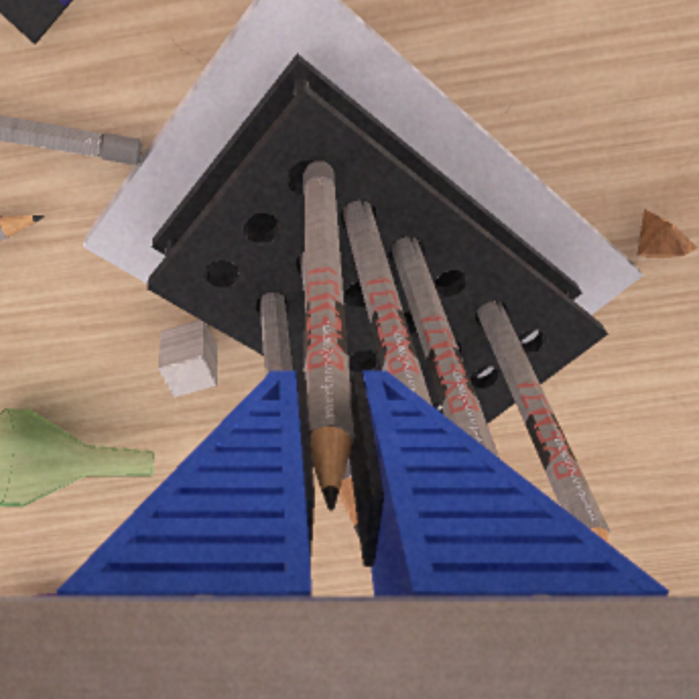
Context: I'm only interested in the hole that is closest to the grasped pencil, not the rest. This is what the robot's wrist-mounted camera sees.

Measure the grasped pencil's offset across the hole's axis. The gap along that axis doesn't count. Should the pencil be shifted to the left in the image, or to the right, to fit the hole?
It should be shifted to the left.
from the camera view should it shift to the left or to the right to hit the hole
to the left
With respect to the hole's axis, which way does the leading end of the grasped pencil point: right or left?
right
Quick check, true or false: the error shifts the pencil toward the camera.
True
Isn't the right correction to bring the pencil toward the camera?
No
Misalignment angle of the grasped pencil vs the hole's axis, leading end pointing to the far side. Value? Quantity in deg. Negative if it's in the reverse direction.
6.4
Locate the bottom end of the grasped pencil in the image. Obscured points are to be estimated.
[319, 174]
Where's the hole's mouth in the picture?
[306, 178]
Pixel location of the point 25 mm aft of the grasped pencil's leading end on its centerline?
[320, 210]
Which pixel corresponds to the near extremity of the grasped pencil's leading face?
[316, 163]
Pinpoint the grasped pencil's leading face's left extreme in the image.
[307, 176]
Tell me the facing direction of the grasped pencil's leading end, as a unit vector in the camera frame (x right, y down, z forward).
[0.05, -0.60, 0.80]
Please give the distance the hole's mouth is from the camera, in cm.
22.5 cm
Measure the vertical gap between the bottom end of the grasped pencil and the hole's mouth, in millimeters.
1.4
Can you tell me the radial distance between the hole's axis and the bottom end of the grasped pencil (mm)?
3.9
